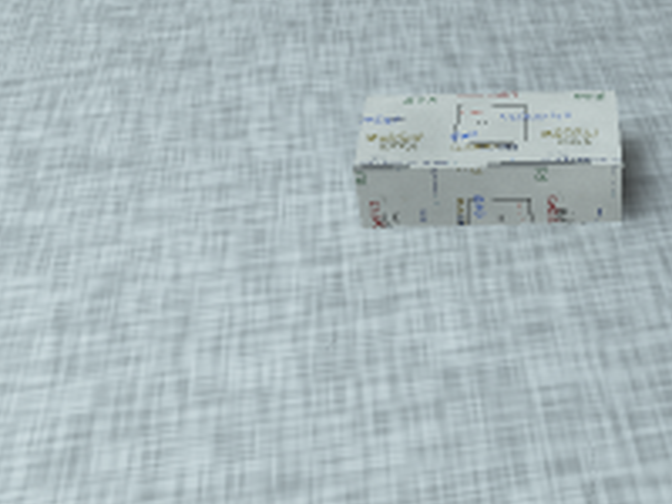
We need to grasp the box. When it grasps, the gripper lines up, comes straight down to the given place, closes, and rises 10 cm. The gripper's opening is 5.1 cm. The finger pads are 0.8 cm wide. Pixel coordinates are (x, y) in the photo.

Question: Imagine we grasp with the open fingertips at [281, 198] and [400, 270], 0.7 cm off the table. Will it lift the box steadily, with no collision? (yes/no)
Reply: no
